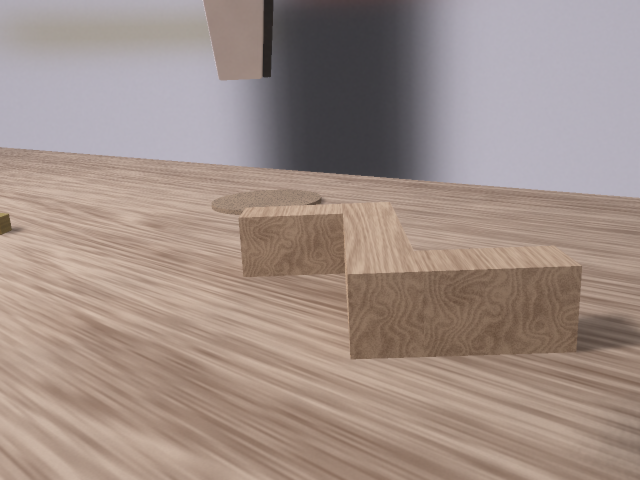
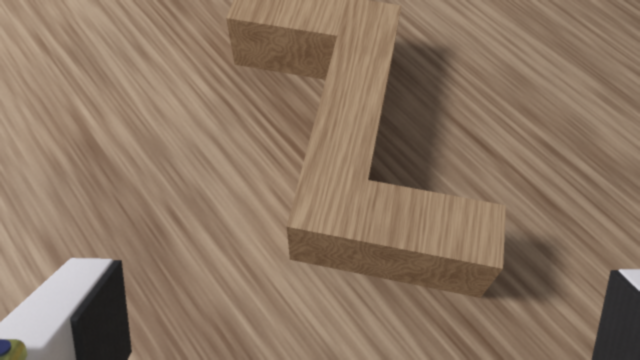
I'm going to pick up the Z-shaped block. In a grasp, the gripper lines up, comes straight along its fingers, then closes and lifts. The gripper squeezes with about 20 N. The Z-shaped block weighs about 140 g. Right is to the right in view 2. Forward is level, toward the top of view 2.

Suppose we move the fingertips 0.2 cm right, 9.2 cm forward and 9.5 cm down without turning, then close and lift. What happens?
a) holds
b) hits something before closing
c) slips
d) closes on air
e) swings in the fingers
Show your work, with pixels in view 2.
Open fingertips: (228, 173) and (459, 177)
Their height above the table: 1.6 cm
Way in: a finger hits the Z-shaped block at (504, 239).
Answer: b

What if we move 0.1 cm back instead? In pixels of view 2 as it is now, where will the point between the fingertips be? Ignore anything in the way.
(363, 315)

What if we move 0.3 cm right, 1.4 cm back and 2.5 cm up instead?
(392, 344)

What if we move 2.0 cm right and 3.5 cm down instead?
(425, 351)

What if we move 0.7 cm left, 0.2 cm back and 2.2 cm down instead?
(327, 343)

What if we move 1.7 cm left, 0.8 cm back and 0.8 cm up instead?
(283, 340)

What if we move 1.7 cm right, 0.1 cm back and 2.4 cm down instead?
(423, 344)

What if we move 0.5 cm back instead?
(364, 336)

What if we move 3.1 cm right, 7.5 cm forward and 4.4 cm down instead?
(433, 144)
